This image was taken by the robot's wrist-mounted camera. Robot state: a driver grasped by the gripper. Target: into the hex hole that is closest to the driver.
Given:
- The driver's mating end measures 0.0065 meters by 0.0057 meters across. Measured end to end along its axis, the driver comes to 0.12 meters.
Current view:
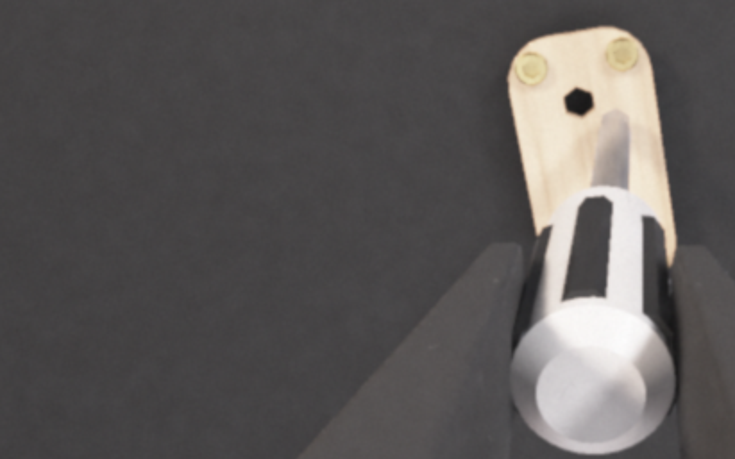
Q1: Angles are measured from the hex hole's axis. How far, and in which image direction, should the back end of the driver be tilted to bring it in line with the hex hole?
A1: 2° to the right
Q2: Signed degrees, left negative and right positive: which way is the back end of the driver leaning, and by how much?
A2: -2°
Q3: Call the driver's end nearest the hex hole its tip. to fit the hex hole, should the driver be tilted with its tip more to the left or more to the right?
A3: left
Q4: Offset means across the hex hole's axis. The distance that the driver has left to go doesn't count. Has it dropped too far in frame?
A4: Yes
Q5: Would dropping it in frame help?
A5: No
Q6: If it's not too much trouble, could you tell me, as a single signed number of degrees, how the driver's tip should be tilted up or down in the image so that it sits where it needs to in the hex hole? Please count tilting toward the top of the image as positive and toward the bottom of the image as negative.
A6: +3°
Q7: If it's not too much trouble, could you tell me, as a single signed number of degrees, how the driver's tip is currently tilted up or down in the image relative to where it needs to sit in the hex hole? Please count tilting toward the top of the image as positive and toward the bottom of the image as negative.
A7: -3°
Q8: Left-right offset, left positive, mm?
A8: -8 mm
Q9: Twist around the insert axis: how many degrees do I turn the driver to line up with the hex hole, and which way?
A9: 10°, counterclockwise
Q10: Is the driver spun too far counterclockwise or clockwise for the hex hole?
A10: Clockwise
